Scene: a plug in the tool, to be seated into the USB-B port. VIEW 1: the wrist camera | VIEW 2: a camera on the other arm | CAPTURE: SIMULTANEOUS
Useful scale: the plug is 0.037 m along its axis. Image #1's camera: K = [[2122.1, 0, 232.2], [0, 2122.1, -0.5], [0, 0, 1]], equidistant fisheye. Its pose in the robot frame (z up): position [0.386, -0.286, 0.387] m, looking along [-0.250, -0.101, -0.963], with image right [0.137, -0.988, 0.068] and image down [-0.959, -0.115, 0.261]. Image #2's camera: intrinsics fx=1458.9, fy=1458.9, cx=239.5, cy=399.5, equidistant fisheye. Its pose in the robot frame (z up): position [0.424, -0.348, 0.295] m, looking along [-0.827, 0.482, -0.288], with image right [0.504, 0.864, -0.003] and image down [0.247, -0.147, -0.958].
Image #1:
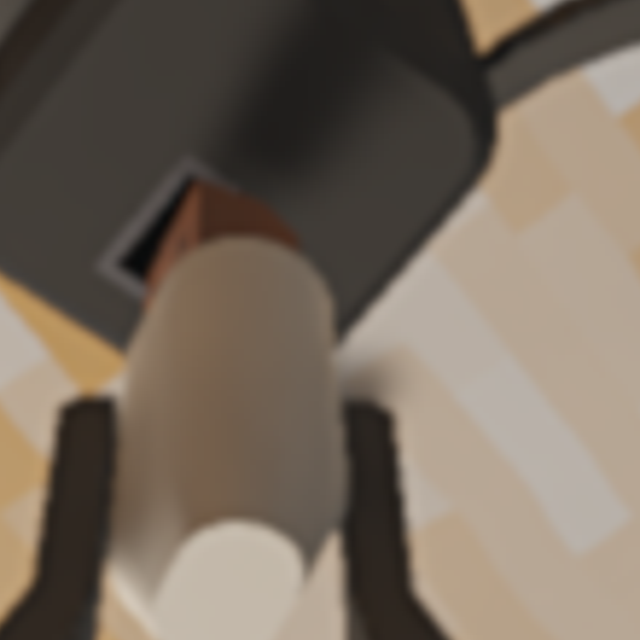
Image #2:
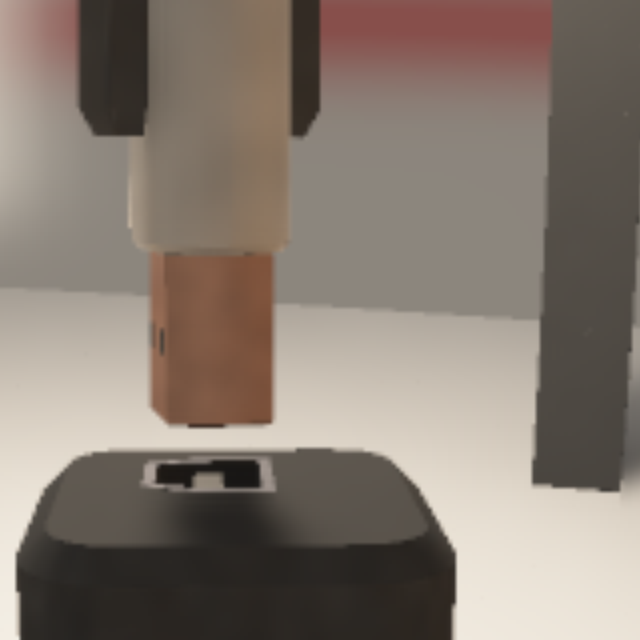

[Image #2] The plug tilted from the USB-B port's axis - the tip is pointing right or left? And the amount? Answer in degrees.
0 degrees
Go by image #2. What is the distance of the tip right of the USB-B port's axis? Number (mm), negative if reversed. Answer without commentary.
+0.1
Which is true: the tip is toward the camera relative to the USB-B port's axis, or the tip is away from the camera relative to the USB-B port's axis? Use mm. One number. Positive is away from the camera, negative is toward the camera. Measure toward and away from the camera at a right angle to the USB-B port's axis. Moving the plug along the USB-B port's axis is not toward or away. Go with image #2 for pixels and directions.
-3.2
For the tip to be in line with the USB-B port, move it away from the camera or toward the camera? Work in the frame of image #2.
away
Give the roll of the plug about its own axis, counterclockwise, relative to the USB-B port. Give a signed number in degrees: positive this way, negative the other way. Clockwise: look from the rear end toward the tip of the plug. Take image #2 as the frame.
+13
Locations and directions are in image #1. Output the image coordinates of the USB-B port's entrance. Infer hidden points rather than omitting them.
[198, 251]
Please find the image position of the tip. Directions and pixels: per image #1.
[227, 249]
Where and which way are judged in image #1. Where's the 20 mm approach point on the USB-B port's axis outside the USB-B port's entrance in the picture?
[194, 407]
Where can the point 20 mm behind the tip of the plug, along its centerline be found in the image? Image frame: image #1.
[226, 413]
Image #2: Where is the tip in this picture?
[208, 416]
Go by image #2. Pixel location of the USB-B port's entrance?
[208, 474]
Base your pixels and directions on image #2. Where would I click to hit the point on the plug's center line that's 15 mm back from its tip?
[208, 203]
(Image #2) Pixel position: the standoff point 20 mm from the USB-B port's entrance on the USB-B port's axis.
[207, 201]
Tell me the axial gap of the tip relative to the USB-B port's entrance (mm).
5.0 mm
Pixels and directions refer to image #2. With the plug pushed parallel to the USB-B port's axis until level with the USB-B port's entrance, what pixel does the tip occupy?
[209, 485]
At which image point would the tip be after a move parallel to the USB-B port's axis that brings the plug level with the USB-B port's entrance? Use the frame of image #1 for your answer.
[227, 215]
